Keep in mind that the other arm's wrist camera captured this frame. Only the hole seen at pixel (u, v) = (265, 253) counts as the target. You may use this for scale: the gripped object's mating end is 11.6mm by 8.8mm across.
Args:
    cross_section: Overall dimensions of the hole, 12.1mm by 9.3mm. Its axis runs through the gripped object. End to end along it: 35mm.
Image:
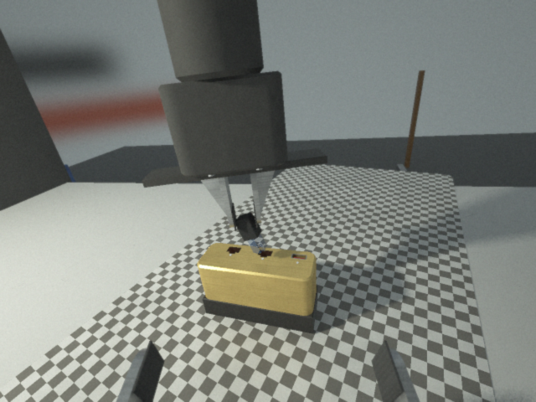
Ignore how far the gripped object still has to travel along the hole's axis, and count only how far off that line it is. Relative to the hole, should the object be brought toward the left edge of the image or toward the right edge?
It should be brought toward the right edge.
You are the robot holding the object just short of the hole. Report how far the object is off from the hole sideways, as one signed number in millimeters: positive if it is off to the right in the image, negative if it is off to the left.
-3.9 mm
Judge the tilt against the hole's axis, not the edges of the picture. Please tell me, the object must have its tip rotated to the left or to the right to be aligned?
To the left.
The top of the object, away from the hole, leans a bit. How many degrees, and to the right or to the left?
19° to the left
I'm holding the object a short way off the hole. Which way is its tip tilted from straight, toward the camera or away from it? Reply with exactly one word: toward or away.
toward
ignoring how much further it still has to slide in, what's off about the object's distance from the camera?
it's too close
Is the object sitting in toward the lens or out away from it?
in
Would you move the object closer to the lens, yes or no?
No
